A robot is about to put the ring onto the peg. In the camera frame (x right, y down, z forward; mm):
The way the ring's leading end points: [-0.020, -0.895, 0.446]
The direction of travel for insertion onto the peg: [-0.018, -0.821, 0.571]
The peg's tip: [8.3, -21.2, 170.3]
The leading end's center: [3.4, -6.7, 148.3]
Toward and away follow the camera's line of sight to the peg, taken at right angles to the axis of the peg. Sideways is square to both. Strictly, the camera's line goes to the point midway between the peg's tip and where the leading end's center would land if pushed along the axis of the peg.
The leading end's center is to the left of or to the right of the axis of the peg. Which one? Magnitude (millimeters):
left, 4.8 mm
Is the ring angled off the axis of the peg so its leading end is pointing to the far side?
no
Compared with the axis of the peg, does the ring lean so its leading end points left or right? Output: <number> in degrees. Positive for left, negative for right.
0
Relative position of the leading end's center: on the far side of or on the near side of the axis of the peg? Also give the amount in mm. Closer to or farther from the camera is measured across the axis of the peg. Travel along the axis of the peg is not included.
near side, 10.1 mm
